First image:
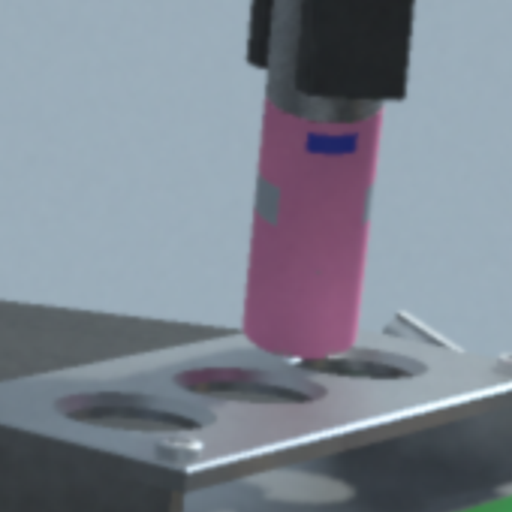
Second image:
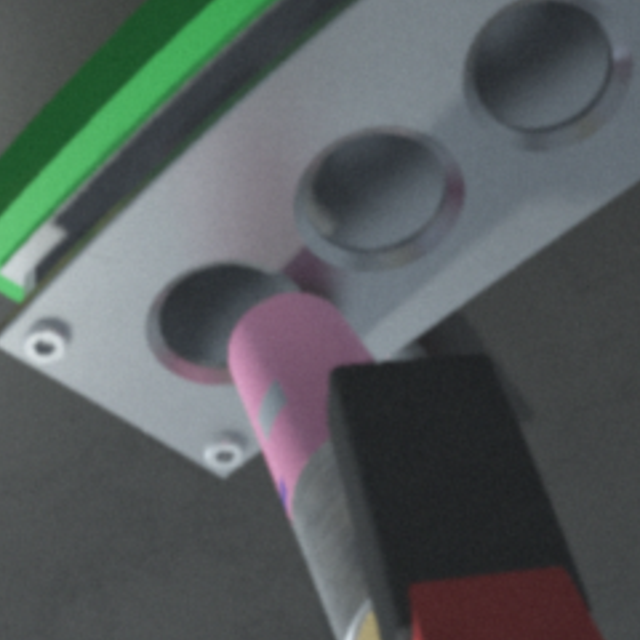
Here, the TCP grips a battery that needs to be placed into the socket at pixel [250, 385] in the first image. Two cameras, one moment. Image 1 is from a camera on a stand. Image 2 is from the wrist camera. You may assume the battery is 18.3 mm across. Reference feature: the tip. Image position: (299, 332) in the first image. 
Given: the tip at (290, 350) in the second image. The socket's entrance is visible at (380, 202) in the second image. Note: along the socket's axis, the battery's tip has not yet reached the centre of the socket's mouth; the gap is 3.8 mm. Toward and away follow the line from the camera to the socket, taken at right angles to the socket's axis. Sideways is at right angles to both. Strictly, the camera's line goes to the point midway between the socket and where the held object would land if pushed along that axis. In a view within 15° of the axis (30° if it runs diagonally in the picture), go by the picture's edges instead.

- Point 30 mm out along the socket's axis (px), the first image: (267, 189)
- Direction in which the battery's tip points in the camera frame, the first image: [-0.09, 0.89, 0.45]
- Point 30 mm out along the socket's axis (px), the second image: (442, 342)
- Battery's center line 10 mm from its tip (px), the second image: (306, 378)
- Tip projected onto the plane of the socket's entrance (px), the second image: (286, 334)
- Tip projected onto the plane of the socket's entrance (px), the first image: (297, 356)

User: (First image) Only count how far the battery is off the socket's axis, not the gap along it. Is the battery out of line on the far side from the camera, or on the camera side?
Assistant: On the far side from the camera, 24.6 mm.

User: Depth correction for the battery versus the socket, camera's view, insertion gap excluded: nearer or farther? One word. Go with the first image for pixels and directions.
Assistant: nearer

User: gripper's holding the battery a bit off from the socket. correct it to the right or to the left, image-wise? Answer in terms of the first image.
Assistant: to the left

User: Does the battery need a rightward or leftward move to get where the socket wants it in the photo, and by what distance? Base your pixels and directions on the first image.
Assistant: Leftward, 6.8 mm

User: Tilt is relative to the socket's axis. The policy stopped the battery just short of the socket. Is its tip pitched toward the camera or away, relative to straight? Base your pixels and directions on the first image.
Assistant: Its tip is pitched away from the camera.

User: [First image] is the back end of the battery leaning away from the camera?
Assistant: no

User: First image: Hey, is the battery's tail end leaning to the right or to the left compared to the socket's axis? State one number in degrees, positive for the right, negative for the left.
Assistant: 0.7

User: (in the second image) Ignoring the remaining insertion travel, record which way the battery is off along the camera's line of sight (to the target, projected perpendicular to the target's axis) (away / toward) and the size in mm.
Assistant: Away, 17.5 mm

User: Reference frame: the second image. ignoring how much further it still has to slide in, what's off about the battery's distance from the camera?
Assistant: it's too far

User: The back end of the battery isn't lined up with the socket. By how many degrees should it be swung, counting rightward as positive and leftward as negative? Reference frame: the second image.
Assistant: -8.4°

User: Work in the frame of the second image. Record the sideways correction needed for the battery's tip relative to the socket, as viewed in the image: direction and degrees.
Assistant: Right, 8.4°
